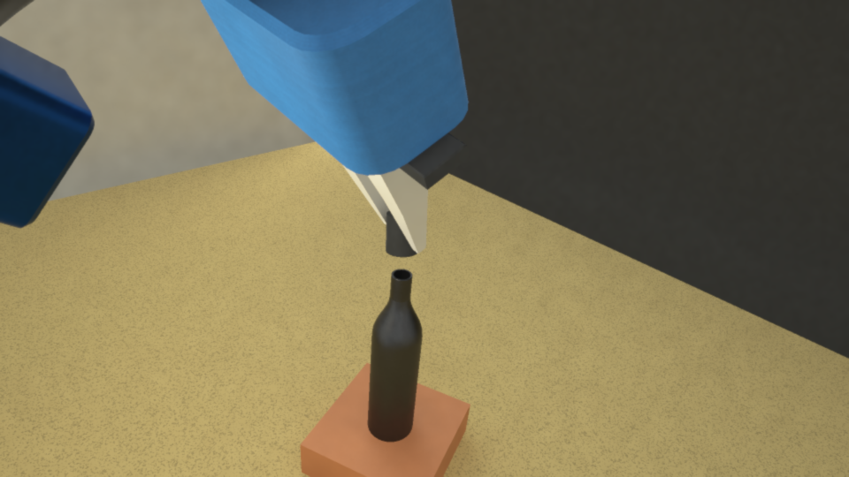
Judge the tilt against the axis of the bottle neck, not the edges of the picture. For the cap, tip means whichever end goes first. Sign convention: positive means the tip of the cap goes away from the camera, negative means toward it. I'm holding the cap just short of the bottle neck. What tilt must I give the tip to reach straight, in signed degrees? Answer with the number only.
10
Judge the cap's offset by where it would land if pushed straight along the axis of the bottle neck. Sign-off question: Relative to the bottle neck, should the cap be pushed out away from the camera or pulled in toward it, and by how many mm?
In toward the camera, 2.3 mm
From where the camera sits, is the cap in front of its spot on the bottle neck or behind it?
behind
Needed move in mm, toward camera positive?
2.3 mm
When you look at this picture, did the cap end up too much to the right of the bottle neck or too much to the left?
left
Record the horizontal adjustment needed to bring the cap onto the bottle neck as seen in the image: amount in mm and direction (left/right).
0.8 mm right
